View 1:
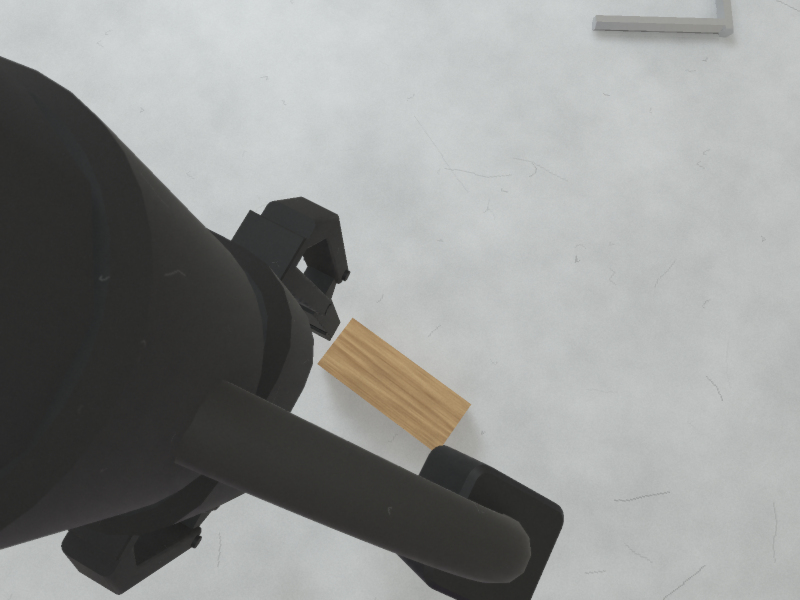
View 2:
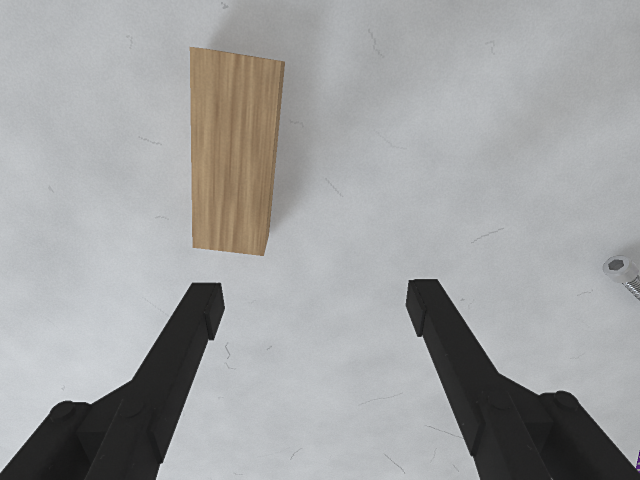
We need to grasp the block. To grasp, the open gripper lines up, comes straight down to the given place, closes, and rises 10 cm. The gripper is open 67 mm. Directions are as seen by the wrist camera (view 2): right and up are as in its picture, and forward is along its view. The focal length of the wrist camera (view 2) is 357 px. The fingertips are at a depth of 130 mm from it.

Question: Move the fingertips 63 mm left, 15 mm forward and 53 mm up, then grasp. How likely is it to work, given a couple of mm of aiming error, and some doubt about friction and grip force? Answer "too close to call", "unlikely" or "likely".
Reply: unlikely

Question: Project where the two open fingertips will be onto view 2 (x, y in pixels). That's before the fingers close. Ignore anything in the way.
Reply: [79, 160] and [244, 158]

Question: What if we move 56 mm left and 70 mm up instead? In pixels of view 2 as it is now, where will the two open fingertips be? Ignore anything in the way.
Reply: [70, 103] and [255, 102]

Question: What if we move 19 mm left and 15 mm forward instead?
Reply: [186, 289] and [351, 287]

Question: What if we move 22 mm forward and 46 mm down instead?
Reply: [237, 396] and [394, 393]

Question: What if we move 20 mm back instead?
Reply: [205, 305] and [422, 302]

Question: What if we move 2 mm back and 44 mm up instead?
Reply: [221, 172] and [408, 170]

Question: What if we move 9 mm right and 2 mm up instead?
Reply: [247, 291] and [430, 288]

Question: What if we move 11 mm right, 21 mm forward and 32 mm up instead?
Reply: [262, 212] and [420, 210]
